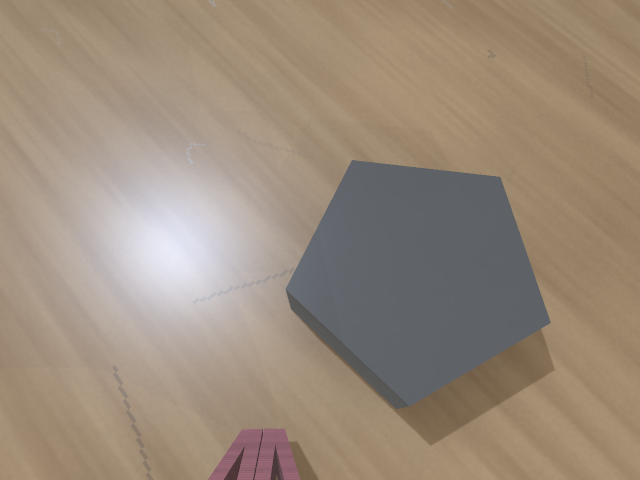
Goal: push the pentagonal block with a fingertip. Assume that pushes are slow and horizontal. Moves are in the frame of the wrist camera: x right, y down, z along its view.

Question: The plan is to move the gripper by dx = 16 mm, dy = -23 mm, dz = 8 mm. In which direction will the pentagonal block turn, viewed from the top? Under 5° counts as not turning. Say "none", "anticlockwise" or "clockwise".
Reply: clockwise
